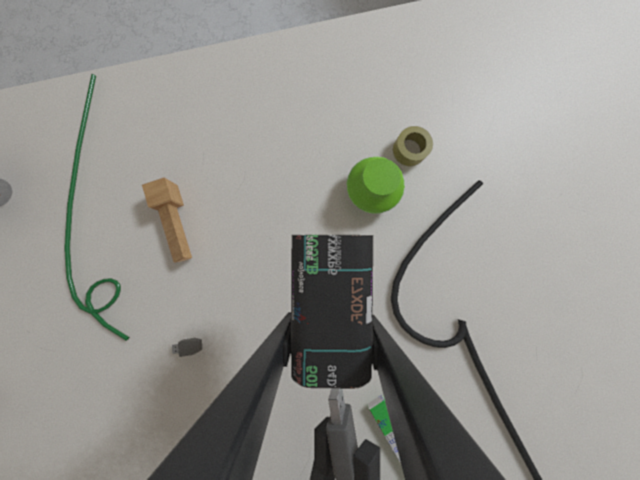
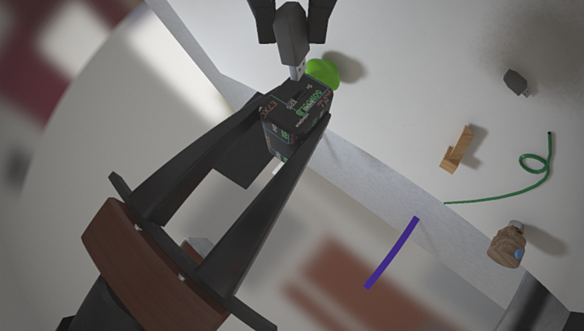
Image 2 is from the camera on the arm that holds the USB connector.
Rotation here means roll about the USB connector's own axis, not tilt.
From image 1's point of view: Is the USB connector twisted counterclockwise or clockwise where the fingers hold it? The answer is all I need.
counterclockwise
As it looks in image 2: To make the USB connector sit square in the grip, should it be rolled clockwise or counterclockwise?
counterclockwise
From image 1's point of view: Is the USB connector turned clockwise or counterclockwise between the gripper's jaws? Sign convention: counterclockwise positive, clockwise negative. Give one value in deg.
24.9
